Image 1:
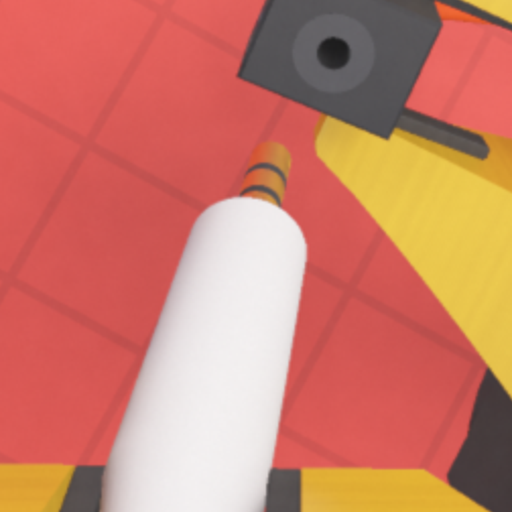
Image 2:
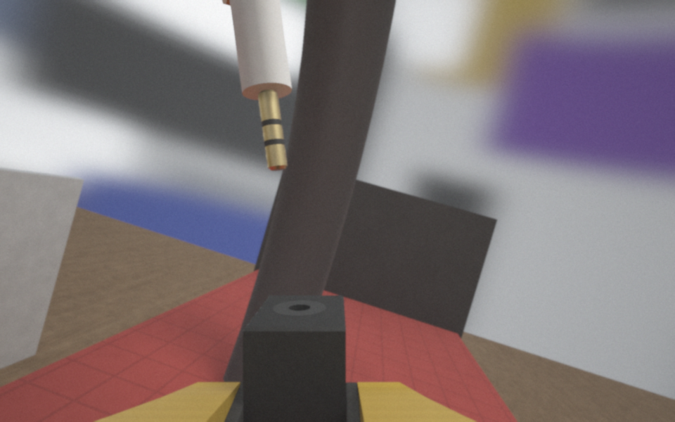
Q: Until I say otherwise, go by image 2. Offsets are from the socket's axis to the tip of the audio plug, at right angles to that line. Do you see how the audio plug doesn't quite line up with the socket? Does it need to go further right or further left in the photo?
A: It needs to go further right.
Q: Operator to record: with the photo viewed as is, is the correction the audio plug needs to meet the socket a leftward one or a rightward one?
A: Rightward
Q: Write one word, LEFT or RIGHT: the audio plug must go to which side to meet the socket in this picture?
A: RIGHT
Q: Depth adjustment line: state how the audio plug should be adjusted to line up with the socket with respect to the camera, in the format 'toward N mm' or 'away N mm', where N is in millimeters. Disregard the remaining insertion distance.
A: toward 4 mm
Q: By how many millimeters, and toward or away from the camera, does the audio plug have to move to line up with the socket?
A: 4 mm toward the camera.
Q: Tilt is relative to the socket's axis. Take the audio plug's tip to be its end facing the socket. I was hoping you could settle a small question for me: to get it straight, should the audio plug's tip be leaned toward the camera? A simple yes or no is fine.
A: No
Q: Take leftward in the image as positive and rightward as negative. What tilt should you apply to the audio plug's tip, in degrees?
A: 8°
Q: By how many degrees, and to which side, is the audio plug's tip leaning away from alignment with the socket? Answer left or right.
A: 8 degrees, right
